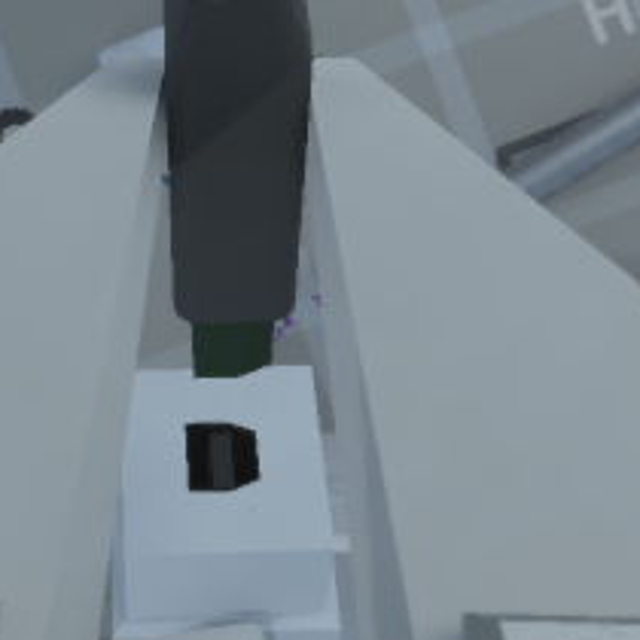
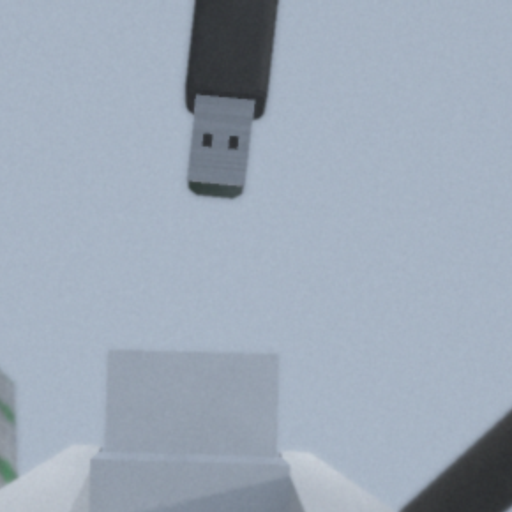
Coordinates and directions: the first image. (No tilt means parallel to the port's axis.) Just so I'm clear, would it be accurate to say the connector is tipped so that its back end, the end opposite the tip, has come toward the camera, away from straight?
Yes

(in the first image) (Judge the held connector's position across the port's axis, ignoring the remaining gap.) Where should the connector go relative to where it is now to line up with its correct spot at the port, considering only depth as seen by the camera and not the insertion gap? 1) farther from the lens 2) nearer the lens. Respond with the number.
1

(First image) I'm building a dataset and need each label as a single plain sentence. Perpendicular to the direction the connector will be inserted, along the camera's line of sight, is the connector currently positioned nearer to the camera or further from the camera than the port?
It is positioned nearer to the camera.

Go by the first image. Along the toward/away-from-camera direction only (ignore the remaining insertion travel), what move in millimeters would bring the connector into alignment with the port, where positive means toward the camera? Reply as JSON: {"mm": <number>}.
{"mm": -2.4}
